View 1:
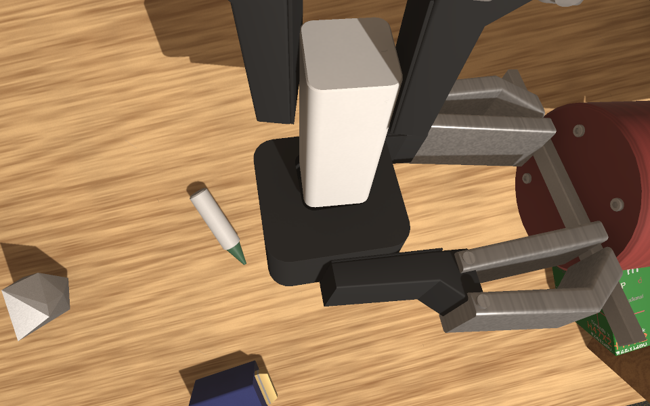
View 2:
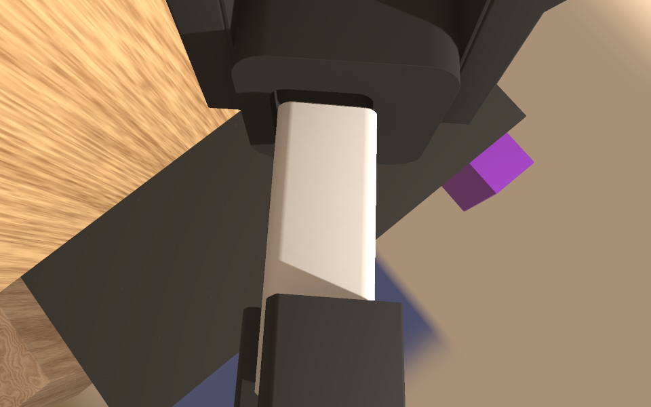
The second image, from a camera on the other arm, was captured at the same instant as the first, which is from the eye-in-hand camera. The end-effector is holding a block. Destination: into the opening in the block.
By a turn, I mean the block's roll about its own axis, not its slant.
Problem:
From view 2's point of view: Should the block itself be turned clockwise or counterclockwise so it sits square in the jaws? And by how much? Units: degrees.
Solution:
Clockwise, 11 degrees

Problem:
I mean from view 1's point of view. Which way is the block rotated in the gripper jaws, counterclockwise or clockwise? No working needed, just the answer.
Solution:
Counterclockwise

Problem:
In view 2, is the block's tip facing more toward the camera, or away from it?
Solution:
Away

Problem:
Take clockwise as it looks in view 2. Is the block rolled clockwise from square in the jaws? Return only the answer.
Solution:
No

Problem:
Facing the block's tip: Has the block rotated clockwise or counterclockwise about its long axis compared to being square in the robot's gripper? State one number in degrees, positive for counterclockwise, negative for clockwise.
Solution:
-11

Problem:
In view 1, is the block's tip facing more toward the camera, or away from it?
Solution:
Away
